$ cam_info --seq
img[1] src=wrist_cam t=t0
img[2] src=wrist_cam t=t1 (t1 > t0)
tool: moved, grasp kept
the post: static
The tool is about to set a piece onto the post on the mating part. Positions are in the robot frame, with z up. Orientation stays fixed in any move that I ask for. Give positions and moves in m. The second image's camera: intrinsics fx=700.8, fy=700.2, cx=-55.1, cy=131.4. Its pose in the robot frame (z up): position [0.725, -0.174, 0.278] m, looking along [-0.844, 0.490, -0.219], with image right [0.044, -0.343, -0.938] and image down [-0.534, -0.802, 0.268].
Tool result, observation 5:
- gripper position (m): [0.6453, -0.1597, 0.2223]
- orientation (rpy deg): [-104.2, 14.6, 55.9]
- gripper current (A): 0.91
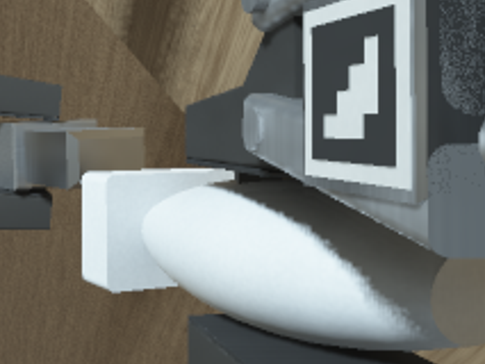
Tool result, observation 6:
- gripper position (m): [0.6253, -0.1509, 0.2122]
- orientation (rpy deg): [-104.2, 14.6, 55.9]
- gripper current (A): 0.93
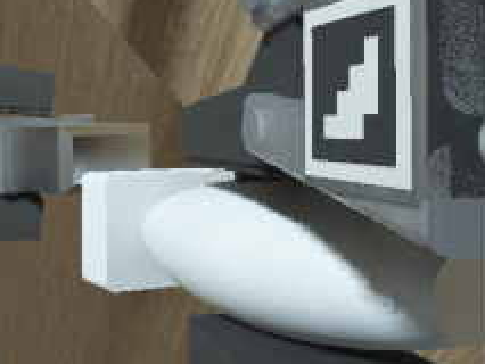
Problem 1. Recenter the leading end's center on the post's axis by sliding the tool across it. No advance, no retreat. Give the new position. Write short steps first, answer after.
Now at [0.6253, -0.1509, 0.2122]
Move by [0.0085, 0.0114, 0.0037]
x: 0.6253 + 0.0085 = 0.6338
y: -0.1509 + 0.0114 = -0.1395
z: 0.2122 + 0.0037 = 0.2159
Answer: [0.6338, -0.1395, 0.2159]
